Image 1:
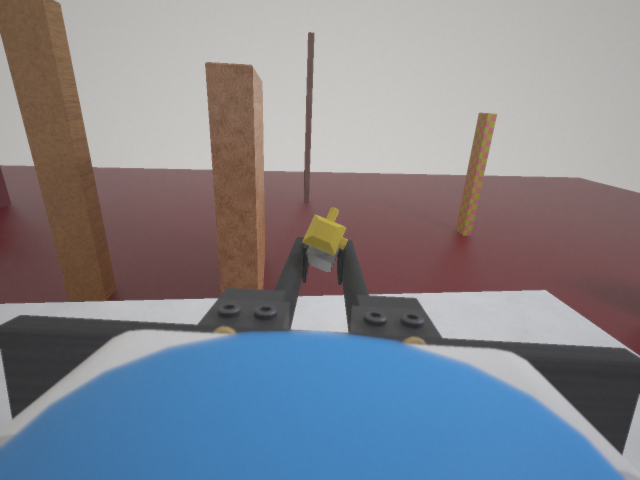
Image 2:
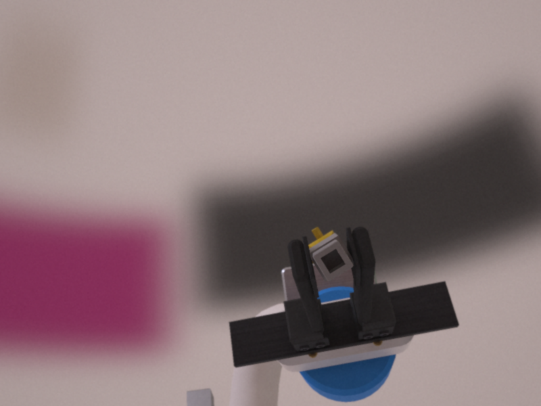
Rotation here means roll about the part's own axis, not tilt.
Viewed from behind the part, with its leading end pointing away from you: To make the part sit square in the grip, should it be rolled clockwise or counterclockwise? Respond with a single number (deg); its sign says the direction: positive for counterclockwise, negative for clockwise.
20.3

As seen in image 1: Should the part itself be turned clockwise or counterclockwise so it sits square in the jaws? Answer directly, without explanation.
Counterclockwise

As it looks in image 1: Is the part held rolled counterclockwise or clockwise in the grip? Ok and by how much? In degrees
20.3° clockwise
